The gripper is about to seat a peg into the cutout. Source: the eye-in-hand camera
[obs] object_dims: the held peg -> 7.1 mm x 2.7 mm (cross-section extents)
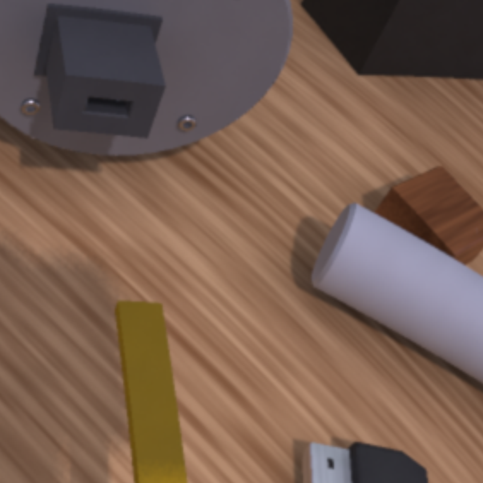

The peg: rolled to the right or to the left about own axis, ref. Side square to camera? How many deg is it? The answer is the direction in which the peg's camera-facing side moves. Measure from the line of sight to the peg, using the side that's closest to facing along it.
right, 17 degrees
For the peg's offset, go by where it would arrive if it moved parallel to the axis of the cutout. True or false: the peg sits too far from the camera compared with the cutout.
True
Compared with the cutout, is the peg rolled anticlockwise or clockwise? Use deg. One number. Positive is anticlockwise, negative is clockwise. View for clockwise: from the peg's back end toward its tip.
2
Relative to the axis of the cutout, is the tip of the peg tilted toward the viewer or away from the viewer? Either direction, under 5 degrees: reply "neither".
neither
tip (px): (138,306)
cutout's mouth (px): (108,107)
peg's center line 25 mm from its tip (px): (156,445)
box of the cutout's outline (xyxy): [85, 98, 132, 116]
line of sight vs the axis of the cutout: 42 degrees
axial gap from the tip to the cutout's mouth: 45.7 mm
